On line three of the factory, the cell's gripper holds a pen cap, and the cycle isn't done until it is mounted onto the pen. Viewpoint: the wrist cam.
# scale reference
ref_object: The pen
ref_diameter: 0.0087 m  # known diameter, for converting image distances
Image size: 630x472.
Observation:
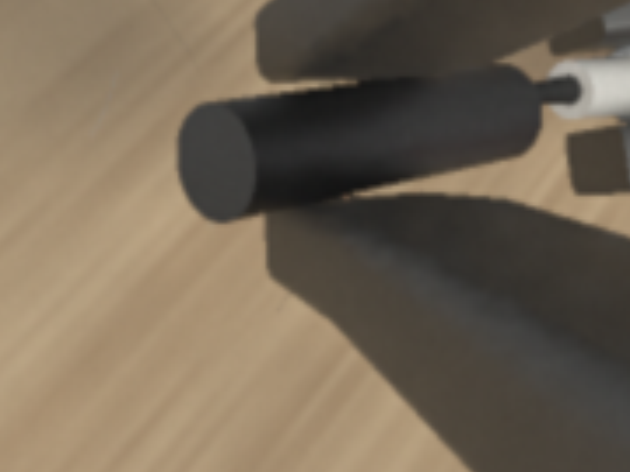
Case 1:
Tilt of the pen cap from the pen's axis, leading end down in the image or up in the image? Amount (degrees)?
3 deg up
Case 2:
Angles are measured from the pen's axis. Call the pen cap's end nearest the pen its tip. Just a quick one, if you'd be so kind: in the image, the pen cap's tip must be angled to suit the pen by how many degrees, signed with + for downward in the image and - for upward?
+3°
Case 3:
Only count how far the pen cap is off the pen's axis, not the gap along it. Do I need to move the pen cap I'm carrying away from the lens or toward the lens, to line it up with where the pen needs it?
I need to move it away from the lens.
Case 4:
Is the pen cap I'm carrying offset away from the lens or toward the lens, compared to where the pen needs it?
It's offset toward the lens.
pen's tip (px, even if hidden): [526, 93]
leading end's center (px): [504, 110]
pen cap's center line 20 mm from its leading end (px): [399, 129]
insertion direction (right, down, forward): [0.68, 0.00, 0.73]
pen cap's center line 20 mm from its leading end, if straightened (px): [400, 121]
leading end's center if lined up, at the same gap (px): [495, 96]
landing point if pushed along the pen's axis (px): [535, 107]
